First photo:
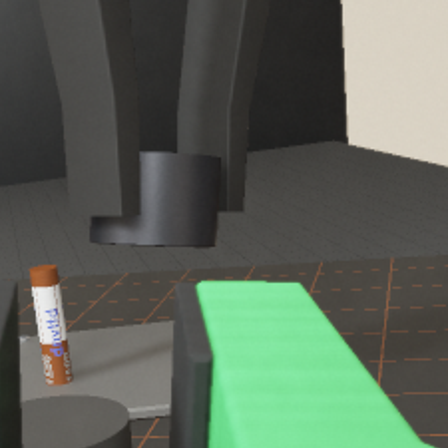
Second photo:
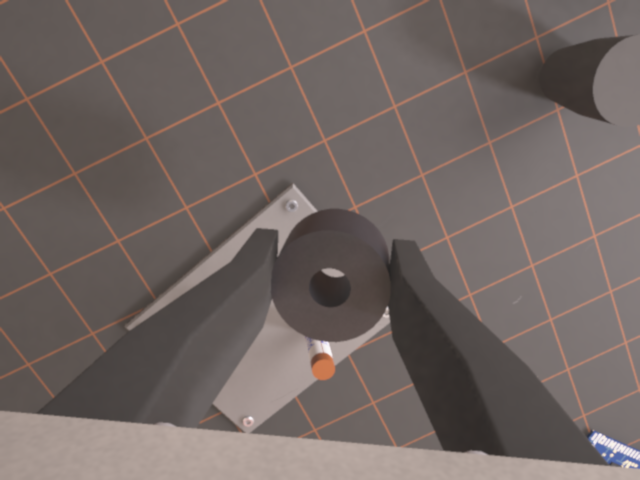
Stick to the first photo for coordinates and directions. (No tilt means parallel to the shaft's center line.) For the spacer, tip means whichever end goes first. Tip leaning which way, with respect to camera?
Toward the camera.
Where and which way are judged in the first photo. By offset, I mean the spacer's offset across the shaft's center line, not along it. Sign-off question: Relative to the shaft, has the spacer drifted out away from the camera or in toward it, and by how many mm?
In toward the camera, 30.6 mm
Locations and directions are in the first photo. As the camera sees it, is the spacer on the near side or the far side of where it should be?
the near side
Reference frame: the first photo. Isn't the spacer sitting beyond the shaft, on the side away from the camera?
No
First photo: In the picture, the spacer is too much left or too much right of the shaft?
Too much right
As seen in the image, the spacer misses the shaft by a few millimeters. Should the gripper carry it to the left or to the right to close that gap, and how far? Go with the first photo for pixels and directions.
To the left, 29.1 mm
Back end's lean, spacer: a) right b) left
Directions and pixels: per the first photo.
a
